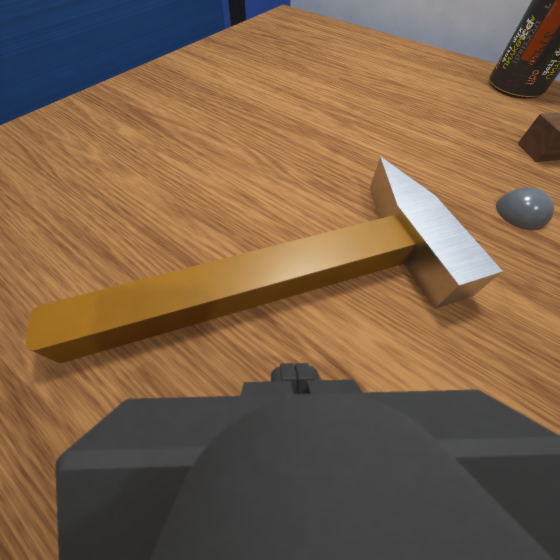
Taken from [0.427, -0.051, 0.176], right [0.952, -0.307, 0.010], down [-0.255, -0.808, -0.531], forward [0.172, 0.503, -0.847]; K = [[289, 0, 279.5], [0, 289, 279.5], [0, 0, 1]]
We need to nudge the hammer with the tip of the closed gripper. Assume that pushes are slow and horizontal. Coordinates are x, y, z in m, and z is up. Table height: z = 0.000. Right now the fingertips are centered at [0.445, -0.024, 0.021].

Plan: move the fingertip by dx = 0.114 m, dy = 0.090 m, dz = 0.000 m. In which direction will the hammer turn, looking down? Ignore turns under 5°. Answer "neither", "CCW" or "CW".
CW

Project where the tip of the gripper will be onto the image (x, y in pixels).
[399, 217]

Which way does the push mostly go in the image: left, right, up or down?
up
